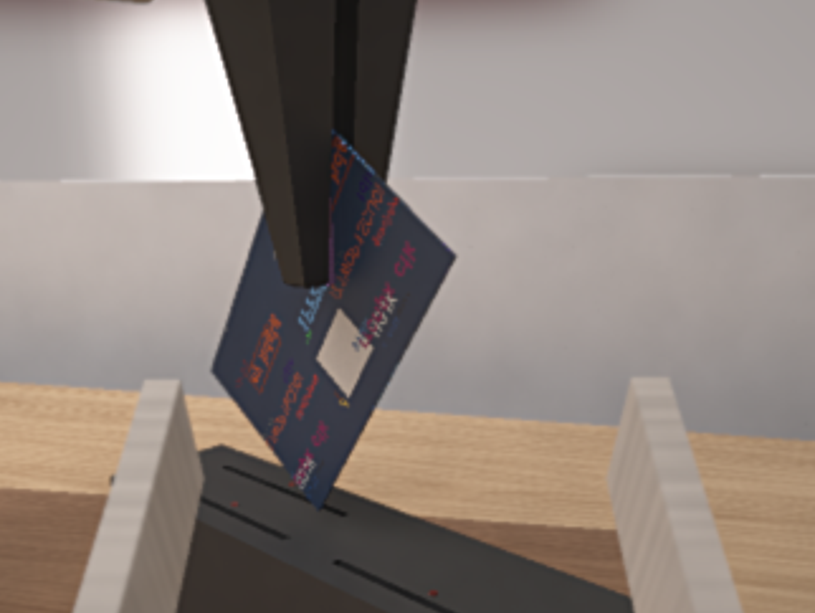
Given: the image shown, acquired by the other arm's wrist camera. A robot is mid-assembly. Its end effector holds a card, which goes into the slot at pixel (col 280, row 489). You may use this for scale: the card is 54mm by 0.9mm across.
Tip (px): (263, 438)
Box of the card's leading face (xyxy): [212, 374, 317, 508]
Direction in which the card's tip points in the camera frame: [-0.35, 0.62, 0.70]
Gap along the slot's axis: 17.7 mm
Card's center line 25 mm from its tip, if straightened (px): (257, 349)
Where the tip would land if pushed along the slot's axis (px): (266, 498)
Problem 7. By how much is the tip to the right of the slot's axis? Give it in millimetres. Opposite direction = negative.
-4.2
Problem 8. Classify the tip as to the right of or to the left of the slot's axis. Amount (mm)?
4.2 mm left
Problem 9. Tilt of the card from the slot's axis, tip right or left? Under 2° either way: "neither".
Left
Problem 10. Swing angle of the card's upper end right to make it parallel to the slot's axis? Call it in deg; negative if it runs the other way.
-18
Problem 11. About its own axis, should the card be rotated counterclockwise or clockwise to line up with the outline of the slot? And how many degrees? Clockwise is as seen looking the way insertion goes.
0°
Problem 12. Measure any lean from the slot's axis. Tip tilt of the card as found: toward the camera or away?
As found, the tip is tilted 31° away from the camera.
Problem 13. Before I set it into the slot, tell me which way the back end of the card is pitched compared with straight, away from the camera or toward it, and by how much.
Toward the camera by 31°
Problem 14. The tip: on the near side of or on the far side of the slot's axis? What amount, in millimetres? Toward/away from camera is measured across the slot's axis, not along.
6.2 mm to the near side
